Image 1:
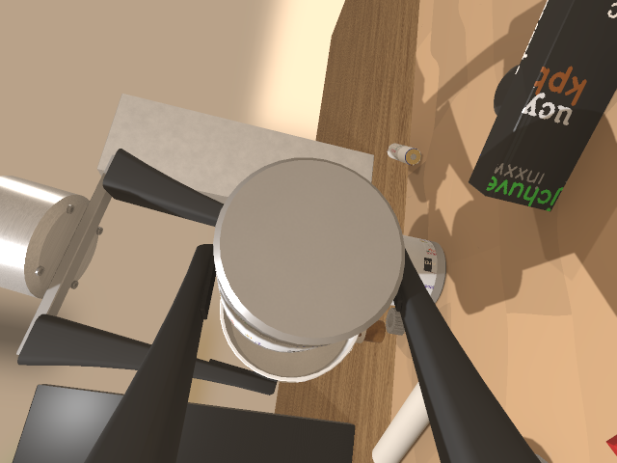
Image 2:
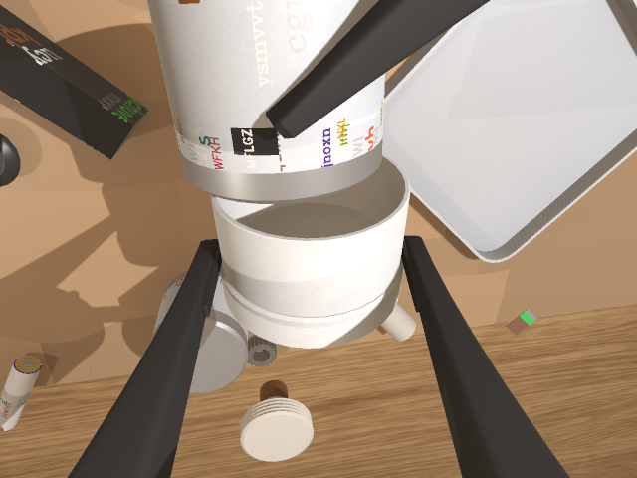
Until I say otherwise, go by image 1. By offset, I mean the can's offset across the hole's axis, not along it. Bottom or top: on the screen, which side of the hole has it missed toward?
top
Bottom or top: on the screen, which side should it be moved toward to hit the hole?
bottom
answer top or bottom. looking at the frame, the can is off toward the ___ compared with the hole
top
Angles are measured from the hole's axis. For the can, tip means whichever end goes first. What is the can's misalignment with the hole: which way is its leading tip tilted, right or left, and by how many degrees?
Left, 7 degrees
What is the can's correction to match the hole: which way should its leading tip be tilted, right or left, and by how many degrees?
Right, 7 degrees
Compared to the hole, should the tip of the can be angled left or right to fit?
Right.
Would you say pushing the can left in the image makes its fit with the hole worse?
Yes
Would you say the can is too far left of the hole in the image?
Yes
